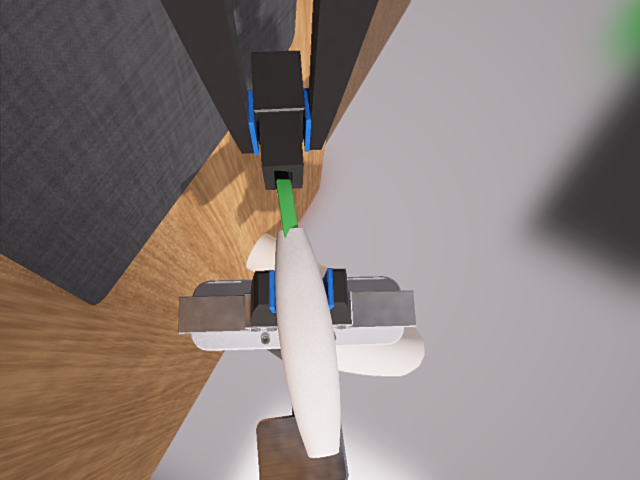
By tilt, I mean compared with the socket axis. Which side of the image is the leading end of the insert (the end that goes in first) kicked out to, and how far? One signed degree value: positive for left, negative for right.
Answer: 5°
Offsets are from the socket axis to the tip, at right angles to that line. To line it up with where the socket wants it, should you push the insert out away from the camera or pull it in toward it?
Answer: Pull in
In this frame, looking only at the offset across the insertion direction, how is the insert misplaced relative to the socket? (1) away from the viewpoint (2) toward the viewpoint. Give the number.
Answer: 1
